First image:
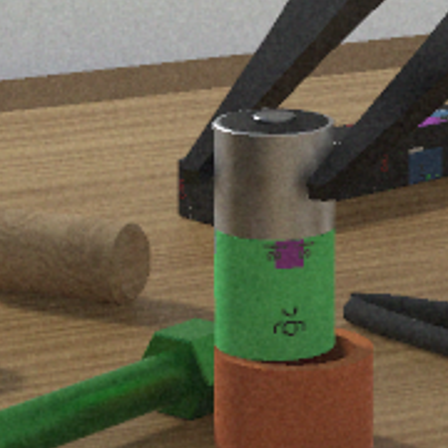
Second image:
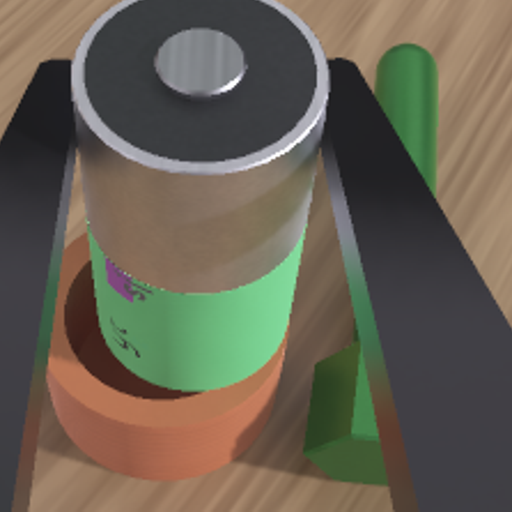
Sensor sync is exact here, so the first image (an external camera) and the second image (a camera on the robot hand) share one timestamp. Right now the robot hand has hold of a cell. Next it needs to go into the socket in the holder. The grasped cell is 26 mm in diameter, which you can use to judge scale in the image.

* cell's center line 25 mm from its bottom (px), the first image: (274, 233)
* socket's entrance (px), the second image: (162, 312)
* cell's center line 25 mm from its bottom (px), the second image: (196, 208)
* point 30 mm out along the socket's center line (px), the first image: (293, 213)
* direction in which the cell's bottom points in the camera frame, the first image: [0.02, 0.97, 0.26]
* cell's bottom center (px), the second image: (193, 307)
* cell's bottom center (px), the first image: (274, 344)
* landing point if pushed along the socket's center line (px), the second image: (193, 308)
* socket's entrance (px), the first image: (293, 347)
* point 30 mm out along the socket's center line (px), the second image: (159, 189)
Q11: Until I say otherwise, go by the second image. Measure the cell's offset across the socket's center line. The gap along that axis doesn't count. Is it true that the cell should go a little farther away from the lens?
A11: No
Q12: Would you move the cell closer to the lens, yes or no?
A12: Yes
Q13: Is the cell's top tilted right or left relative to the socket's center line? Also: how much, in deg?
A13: 0°
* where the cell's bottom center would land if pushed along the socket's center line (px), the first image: (274, 345)
